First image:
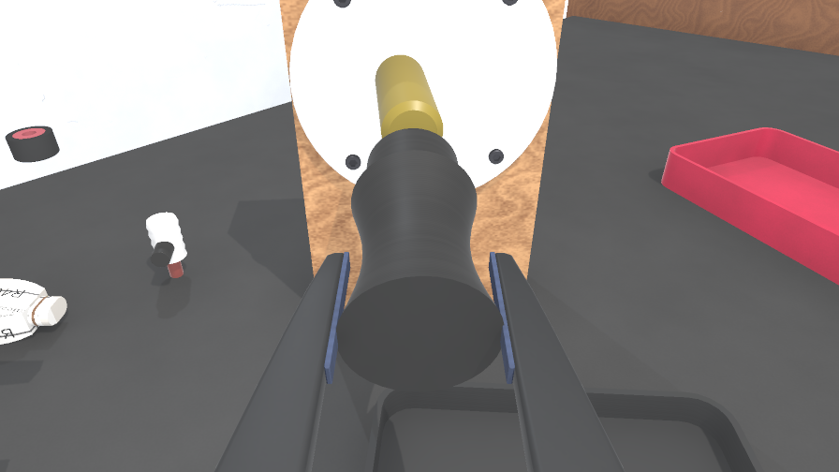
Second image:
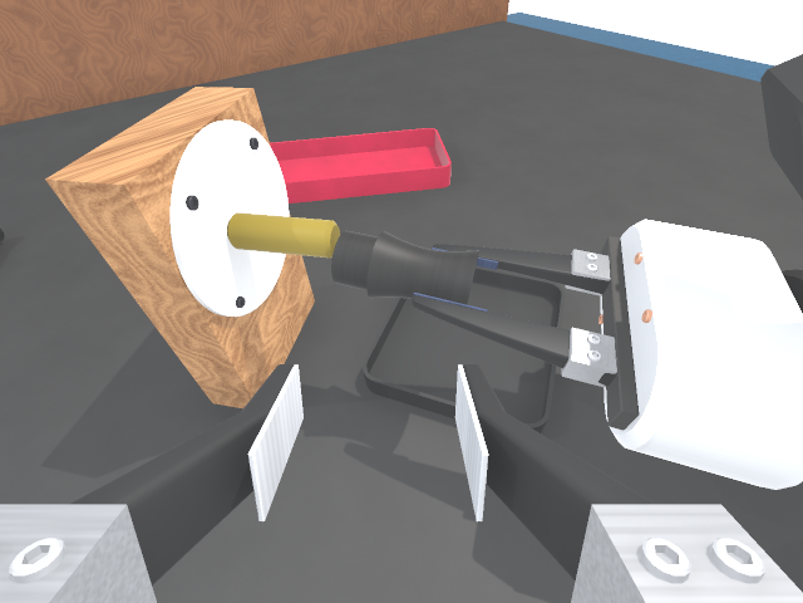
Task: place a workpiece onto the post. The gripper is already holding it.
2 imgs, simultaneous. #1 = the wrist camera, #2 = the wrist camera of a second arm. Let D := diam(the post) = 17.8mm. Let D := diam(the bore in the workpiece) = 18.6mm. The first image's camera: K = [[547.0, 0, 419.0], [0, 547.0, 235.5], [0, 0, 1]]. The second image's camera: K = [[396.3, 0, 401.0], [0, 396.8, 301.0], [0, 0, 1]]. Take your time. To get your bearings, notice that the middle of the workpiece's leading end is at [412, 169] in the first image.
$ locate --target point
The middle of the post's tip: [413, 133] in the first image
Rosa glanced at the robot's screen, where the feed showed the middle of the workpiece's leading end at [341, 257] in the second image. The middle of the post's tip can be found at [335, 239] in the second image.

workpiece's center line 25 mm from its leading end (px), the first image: [415, 220]
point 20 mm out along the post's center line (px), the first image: [420, 164]
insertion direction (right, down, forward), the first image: [-0.10, -0.54, 0.84]
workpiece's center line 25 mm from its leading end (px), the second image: [390, 267]
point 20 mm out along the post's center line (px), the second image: [376, 243]
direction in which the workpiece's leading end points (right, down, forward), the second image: [-0.96, -0.22, 0.16]
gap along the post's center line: 1.5 mm
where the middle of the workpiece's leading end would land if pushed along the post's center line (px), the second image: [338, 256]
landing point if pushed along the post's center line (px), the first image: [412, 167]
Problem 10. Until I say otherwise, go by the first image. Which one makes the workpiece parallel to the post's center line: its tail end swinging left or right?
right
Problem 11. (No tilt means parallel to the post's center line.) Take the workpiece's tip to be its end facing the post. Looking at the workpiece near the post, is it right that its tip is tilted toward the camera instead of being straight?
Yes
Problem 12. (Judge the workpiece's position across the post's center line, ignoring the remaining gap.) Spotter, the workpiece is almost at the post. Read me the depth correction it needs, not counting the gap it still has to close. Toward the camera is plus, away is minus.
+9.9 mm
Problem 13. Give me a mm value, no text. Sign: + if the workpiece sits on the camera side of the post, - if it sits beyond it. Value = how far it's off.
-9.9
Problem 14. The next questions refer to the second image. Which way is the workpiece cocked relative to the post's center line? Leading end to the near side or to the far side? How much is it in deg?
0°
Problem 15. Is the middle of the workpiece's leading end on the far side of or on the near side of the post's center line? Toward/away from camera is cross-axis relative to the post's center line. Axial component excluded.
far side
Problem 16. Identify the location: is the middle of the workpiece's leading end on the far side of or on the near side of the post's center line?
far side
